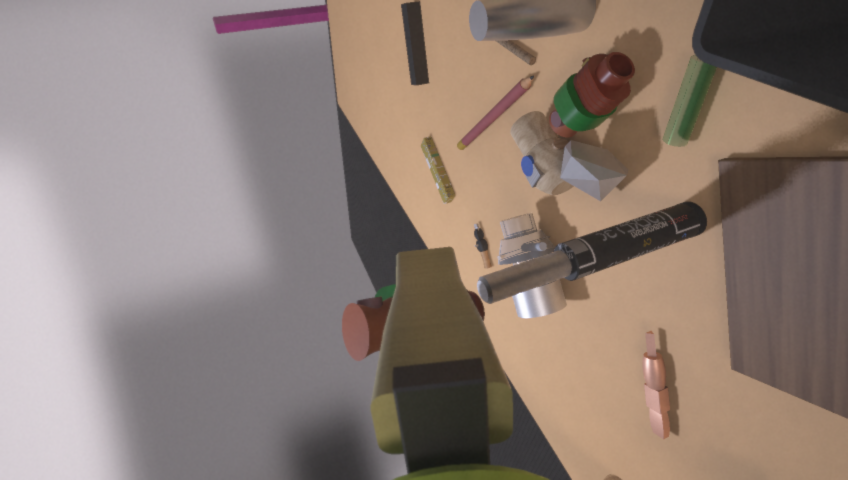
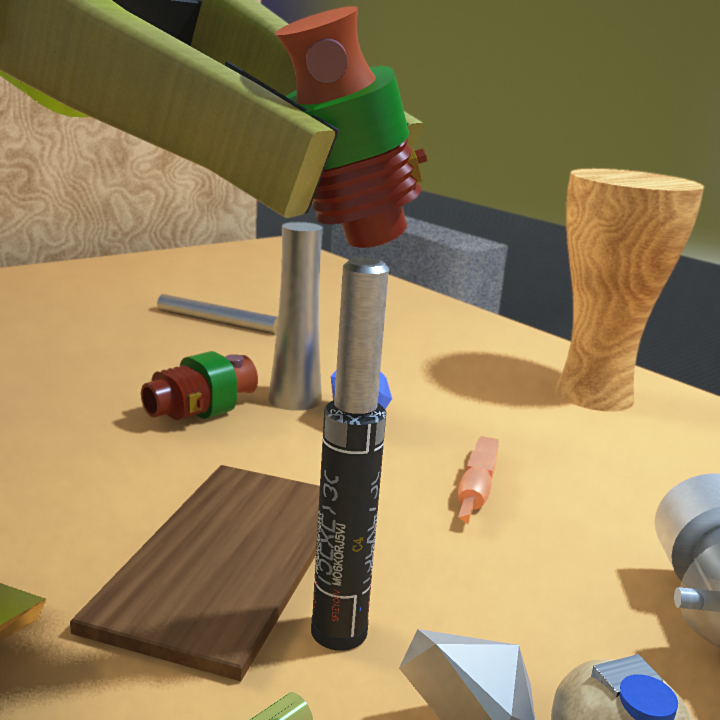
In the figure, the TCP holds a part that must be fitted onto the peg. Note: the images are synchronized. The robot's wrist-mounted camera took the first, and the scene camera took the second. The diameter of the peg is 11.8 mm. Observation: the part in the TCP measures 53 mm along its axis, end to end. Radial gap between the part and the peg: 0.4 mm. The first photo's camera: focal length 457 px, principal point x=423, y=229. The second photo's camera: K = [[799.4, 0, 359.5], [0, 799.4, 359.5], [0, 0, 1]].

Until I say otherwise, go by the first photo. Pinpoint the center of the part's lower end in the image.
x=471, y=310

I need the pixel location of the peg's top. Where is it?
x=482, y=291

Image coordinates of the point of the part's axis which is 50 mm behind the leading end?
x=363, y=330

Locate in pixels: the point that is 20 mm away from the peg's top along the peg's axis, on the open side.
x=438, y=306

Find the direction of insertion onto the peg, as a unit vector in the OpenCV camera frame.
[0.91, -0.26, 0.31]

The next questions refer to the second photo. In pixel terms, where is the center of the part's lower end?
x=377, y=233

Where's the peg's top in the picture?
x=366, y=262

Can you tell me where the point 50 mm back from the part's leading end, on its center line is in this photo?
x=320, y=35

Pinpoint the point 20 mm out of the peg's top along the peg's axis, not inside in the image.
x=372, y=182

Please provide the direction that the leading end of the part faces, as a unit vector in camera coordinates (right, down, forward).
[0.27, 0.82, 0.51]

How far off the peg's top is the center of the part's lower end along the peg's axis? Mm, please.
6.1 mm

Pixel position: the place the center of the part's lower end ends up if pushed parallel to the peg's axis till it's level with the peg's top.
x=375, y=256

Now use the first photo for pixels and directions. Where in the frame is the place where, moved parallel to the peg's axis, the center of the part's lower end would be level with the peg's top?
x=484, y=305

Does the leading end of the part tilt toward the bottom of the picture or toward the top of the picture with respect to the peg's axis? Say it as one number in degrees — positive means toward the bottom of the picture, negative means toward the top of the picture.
7

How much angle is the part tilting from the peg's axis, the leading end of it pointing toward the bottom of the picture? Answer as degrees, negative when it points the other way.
7

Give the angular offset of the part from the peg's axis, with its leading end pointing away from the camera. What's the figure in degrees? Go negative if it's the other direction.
21

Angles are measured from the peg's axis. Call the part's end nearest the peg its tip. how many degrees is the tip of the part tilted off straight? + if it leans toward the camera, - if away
-21°

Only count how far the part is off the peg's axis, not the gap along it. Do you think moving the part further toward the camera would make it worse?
No

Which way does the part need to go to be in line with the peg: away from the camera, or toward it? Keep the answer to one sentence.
It needs to go toward the camera.

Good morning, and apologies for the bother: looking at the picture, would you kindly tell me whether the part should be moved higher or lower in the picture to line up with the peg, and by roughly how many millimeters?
Higher, by 5.7 mm
